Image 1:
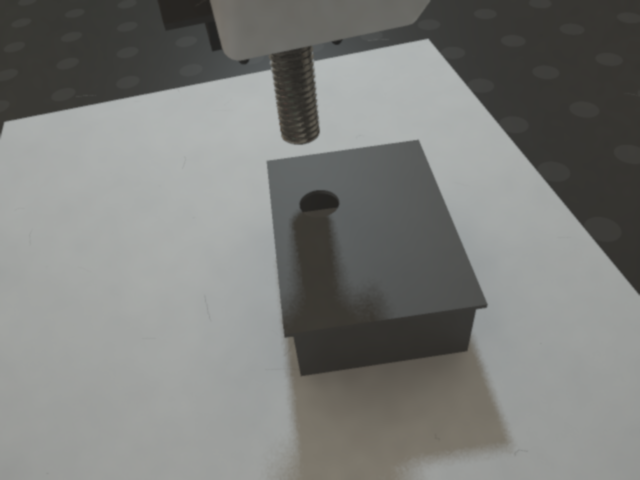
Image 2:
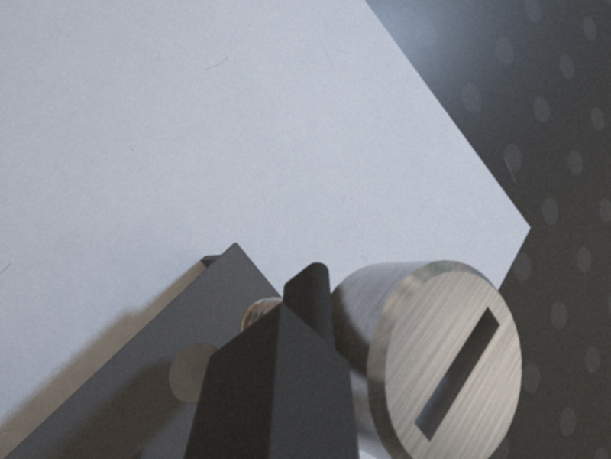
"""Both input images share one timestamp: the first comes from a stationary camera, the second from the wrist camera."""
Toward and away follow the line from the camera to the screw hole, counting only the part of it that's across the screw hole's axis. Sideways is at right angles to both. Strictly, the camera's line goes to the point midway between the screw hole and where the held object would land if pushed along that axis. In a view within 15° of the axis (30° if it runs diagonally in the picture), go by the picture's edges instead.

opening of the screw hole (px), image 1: [319, 203]
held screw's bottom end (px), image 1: [300, 134]
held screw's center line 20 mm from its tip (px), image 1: [296, 98]
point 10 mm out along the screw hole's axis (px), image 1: [317, 188]
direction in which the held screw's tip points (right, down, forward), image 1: [0.08, 0.71, 0.70]
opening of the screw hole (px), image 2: [199, 373]
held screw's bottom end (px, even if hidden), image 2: [267, 329]
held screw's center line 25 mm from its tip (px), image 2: [311, 338]
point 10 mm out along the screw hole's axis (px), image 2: [208, 379]
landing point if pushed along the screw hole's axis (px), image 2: [232, 320]
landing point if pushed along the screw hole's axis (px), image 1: [305, 178]
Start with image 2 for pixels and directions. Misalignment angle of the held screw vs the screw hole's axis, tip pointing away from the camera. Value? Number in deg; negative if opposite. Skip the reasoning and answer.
-1
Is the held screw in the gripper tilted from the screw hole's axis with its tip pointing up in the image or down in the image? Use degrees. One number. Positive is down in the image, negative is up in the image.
1
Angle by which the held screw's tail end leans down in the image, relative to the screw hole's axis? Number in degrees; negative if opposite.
-1
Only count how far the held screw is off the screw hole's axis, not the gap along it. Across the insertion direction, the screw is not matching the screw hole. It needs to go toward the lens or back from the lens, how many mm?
Toward the lens, 4 mm.
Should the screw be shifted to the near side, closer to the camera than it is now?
Yes
